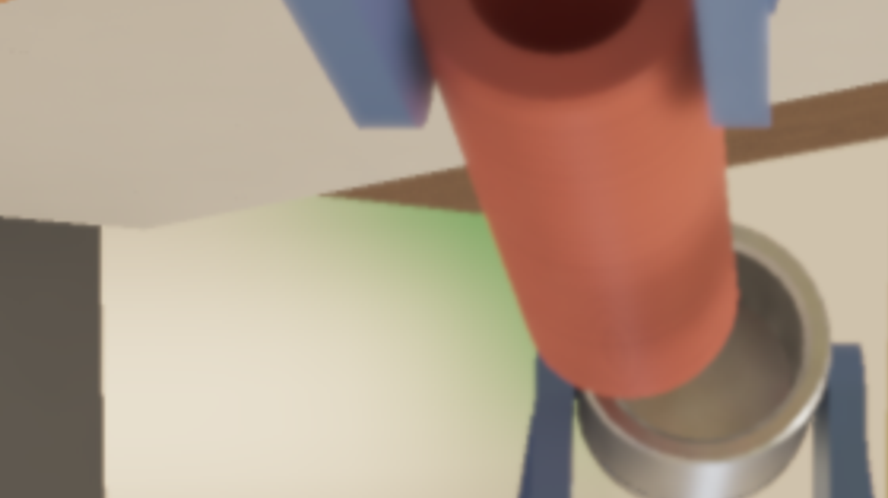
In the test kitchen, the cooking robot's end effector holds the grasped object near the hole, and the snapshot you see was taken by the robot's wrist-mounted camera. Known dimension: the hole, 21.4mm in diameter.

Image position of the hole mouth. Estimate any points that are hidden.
(703, 338)
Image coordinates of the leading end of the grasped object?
(629, 295)
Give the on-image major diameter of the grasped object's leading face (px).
215
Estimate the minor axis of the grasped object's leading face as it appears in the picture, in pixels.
201
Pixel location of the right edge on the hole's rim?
(804, 349)
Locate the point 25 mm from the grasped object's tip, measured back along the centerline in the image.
(611, 210)
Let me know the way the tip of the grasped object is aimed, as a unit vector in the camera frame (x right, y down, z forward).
[-0.06, 0.32, 0.94]
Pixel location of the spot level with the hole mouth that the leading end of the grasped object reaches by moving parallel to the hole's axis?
(627, 339)
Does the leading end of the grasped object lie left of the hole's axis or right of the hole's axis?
left
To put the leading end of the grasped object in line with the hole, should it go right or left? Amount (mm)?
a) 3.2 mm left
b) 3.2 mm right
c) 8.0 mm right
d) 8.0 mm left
c
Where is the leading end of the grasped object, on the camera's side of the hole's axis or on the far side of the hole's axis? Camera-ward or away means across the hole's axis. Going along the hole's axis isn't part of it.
camera's side
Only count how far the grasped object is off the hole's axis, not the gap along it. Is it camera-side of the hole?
Yes.
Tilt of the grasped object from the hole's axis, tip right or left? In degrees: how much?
4.9° right
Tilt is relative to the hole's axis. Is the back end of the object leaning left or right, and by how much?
Left, 4.9°
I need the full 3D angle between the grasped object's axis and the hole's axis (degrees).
4.9
